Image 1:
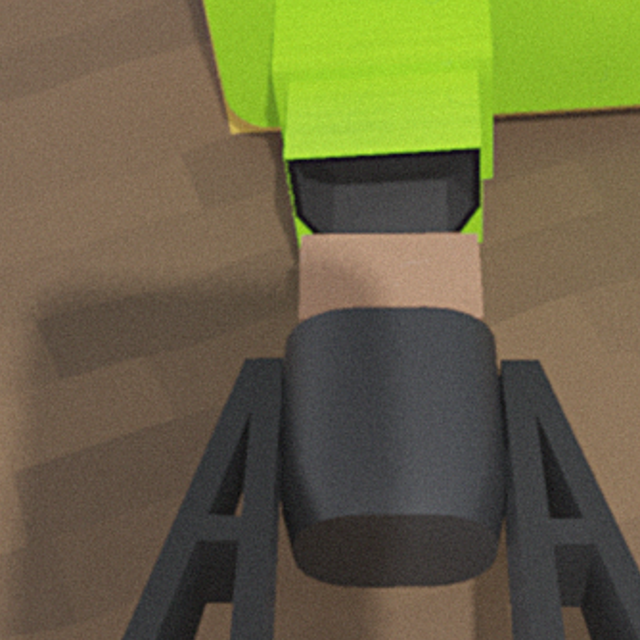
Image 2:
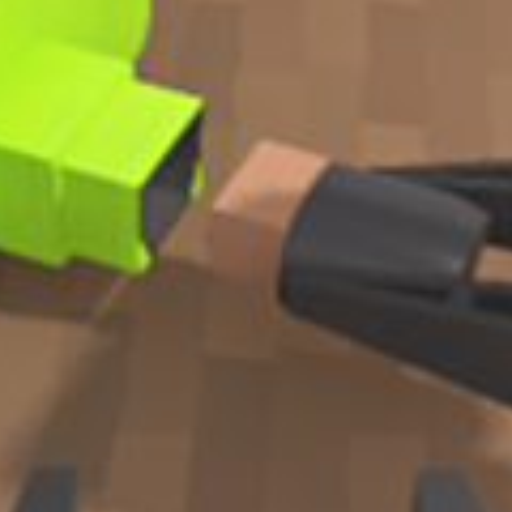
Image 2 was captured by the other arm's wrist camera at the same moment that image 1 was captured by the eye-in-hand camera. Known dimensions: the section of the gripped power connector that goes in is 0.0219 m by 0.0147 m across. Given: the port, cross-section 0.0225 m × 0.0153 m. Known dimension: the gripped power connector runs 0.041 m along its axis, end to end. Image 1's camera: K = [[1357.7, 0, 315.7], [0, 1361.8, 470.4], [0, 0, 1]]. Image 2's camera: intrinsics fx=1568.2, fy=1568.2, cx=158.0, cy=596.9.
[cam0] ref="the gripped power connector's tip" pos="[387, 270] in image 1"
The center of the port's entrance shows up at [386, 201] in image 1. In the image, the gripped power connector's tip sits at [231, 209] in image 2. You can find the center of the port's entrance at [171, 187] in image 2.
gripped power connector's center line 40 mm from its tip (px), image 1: [394, 547]
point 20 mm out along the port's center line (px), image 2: [281, 219]
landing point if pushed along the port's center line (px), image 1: [387, 207]

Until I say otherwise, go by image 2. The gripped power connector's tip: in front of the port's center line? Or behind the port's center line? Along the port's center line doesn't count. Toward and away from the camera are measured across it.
behind

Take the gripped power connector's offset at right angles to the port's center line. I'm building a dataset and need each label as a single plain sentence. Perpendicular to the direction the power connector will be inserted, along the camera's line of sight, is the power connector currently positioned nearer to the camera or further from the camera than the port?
It is positioned further from the camera.
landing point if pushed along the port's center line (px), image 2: [171, 192]

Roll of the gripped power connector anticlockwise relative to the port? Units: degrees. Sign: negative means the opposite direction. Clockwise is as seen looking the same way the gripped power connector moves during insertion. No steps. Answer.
-5
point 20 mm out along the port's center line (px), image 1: [386, 320]
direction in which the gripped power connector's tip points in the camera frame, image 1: [0.01, -0.86, 0.51]
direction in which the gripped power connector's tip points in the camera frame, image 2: [-0.91, -0.34, 0.22]

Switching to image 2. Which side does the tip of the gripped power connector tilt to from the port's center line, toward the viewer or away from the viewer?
toward
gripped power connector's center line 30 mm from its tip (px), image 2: [402, 262]
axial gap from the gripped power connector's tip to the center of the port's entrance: 11.0 mm
